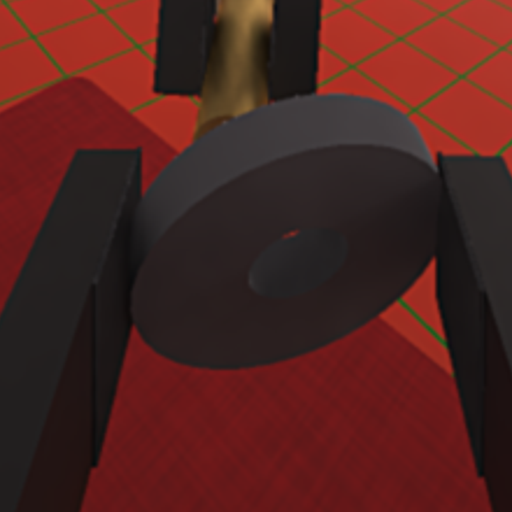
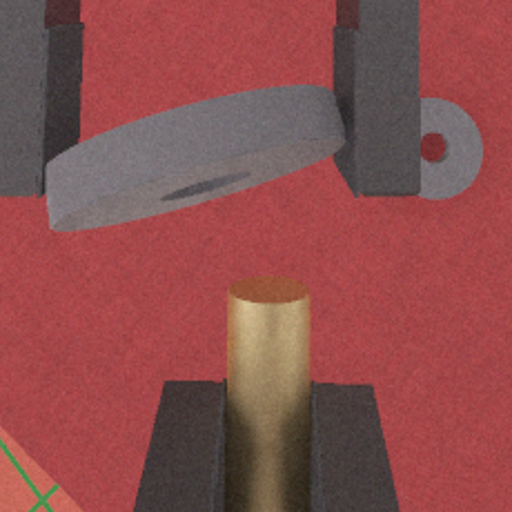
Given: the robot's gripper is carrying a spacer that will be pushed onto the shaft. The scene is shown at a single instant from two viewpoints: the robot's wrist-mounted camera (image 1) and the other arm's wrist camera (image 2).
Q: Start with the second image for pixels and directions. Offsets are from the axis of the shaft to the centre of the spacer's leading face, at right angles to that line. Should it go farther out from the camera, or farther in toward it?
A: Farther out from the camera, 4.3 mm.
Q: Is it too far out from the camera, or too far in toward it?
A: Too far in toward the camera, 4.3 mm.
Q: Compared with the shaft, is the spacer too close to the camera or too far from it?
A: Too close
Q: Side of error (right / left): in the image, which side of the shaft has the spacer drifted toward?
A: Left
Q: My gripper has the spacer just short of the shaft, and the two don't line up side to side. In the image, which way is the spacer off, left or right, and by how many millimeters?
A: Left, 10.9 mm
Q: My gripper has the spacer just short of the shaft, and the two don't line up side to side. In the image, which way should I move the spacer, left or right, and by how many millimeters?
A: Right, 10.9 mm
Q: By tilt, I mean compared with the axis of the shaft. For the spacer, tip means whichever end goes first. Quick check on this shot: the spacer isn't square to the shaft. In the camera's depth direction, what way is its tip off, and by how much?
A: Toward the camera, 15.9°
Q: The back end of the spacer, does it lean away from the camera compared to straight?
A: Yes
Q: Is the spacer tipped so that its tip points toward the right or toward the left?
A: Its tip points toward the right.
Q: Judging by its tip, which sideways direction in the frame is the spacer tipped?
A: Right
